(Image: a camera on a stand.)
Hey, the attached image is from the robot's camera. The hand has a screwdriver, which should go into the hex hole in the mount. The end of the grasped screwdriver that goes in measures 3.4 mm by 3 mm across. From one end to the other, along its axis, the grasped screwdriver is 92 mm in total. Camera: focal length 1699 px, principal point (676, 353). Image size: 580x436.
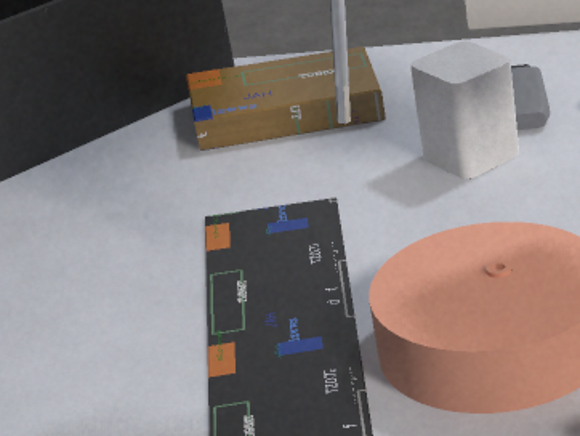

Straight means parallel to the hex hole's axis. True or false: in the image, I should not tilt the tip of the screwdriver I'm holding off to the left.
True

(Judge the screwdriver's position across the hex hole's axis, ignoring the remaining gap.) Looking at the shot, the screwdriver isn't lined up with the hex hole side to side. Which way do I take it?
Right

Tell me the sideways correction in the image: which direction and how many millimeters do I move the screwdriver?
Right, 33 mm

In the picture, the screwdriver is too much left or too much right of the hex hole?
Too much left
